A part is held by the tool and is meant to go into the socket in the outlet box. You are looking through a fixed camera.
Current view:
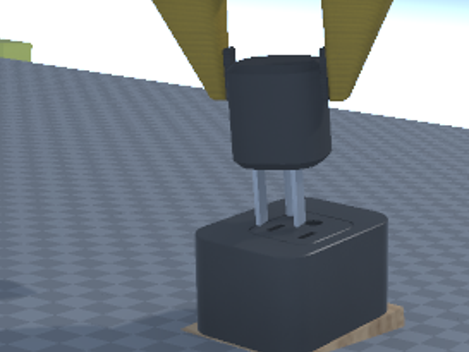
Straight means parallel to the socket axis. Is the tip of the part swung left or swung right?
It's swung right.

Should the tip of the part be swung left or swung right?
It should be swung left.

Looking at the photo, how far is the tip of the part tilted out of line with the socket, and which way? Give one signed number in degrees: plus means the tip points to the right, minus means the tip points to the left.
3°

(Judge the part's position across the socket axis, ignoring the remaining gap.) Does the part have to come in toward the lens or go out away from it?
in

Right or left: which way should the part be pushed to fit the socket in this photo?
It should be pushed to the right.

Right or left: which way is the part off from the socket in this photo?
It's off to the left.
